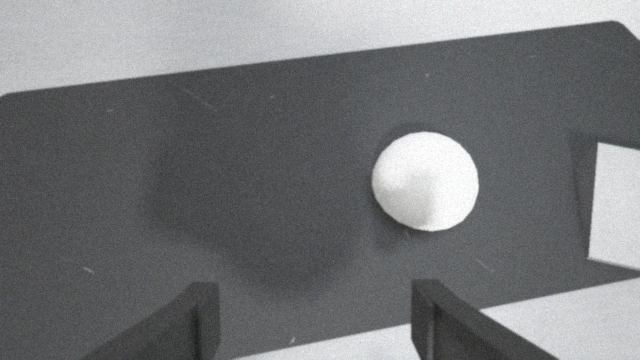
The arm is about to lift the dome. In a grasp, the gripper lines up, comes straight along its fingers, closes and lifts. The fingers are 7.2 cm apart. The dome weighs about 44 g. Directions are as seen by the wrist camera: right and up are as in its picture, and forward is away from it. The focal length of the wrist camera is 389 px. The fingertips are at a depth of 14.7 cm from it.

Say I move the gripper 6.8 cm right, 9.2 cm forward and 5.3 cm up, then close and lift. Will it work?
Yes

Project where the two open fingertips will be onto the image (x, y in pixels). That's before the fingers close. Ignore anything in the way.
(369, 174) and (486, 173)

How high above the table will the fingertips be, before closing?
1.3 cm
